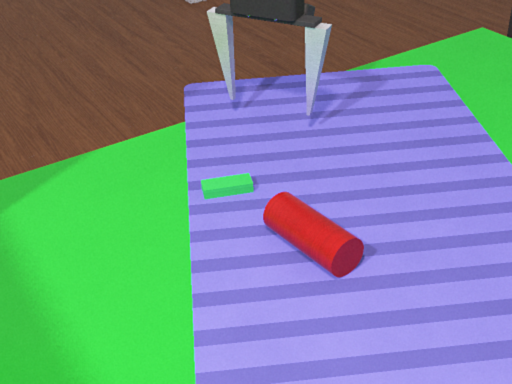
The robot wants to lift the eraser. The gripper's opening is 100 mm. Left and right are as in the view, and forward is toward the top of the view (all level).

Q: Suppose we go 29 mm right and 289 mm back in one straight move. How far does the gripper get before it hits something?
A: About 233 mm
